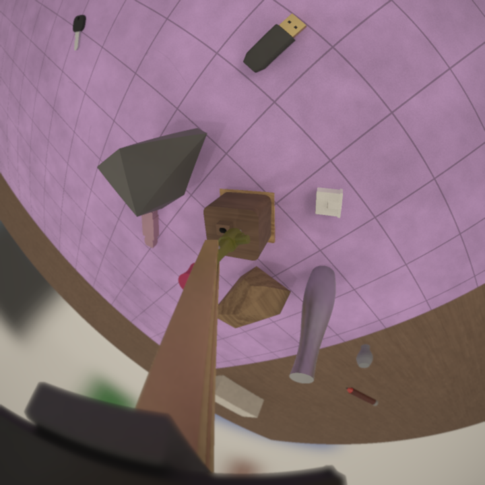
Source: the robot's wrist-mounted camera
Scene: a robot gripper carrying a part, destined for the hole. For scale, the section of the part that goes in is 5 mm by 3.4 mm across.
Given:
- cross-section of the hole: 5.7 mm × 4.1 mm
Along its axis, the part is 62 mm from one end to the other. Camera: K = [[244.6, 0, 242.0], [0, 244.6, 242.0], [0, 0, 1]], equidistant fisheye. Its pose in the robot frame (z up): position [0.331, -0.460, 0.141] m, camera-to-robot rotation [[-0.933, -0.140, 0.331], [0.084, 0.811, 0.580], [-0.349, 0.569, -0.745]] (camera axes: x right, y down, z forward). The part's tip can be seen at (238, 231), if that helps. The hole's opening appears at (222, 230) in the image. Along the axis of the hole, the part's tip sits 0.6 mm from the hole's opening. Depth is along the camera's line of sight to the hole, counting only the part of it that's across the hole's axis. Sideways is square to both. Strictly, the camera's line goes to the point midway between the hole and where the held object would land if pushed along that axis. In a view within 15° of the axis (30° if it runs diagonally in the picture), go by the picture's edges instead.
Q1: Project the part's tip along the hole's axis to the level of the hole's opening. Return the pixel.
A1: (239, 231)
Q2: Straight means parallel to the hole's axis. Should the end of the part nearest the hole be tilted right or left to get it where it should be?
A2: left
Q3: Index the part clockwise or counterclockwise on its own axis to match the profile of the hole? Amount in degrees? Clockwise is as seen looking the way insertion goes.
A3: Unclear from this view: probably between 39° clockwise and 2° counterclockwise. A closer look or another angle would help.
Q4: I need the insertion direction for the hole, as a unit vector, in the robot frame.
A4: [0.00, 0.11, -0.99]
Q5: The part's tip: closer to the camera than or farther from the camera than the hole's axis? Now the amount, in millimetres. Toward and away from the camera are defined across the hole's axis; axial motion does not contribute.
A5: Closer, 8.5 mm
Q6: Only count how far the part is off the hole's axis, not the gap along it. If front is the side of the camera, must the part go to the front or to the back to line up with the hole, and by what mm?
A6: To the back, 8.5 mm.
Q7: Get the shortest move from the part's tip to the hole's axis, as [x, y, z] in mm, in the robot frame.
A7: [12.1, 0.9, 0.1]
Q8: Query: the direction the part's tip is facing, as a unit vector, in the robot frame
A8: [-0.01, 0.15, -0.99]
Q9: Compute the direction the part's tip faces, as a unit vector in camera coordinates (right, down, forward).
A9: [0.37, -0.44, 0.82]
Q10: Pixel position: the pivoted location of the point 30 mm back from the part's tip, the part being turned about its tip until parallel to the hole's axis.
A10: (219, 254)
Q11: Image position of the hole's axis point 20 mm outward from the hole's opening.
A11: (209, 244)
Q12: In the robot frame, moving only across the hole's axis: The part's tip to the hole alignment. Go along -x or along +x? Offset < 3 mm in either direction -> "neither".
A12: +x
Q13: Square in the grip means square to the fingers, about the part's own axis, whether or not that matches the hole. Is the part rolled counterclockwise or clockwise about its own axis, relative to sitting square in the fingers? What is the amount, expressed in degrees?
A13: Unclear from this view: somewhere between 10° counterclockwise and 51° counterclockwise. I'd look again from closer, or from another side.
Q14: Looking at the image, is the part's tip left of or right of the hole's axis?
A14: Right
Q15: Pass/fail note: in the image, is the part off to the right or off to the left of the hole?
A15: Off to the right
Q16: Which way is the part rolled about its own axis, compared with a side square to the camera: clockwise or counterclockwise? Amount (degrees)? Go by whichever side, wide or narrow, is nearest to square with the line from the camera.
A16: Hard to tell from this view: probably between 44° clockwise and 3° clockwise. I'd look again from closer, or from another side.
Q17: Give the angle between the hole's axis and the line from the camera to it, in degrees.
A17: 37°
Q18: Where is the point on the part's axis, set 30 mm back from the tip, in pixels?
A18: (218, 252)
